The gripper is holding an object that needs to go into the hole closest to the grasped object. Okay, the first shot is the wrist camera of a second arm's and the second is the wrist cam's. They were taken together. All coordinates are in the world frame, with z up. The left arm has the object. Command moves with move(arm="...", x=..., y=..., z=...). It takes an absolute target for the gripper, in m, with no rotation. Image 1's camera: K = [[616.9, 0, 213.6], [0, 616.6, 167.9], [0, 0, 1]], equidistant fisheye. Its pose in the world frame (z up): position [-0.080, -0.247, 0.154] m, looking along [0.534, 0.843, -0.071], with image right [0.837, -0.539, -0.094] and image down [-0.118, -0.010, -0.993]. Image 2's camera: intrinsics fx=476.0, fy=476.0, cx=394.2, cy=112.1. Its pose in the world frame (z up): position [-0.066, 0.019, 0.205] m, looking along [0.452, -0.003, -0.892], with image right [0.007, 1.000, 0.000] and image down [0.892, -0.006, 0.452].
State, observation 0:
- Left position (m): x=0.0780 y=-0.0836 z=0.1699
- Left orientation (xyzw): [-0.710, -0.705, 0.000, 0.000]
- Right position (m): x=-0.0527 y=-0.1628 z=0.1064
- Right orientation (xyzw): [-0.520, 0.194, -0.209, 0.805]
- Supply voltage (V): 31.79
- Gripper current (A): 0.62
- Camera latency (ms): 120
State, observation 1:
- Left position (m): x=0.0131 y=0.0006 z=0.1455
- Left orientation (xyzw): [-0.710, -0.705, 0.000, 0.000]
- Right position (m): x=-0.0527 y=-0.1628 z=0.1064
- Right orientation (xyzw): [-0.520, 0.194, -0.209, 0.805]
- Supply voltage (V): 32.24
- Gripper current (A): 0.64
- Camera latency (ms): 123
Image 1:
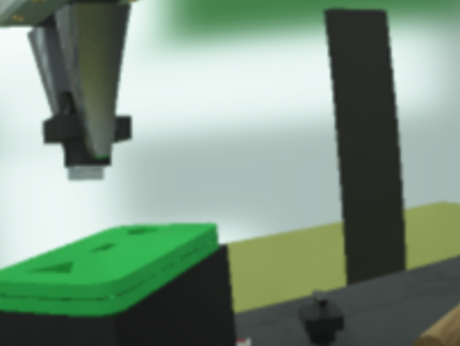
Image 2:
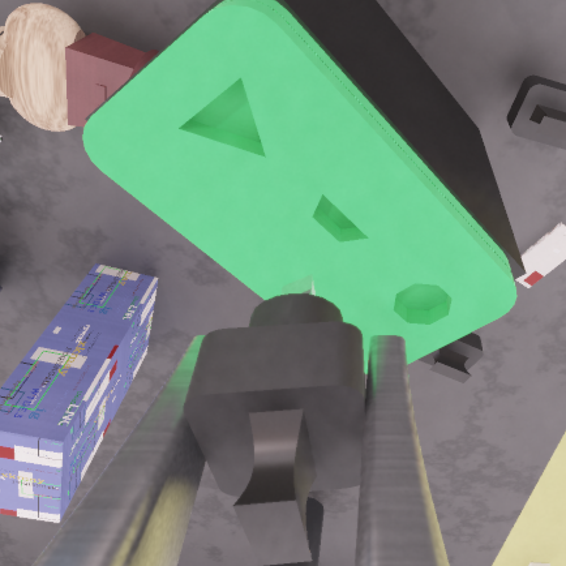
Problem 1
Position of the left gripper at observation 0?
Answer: x=0.0780 y=-0.0836 z=0.1699

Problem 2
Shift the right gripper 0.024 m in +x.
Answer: move(arm="right", x=-0.0287, y=-0.1628, z=0.1064)
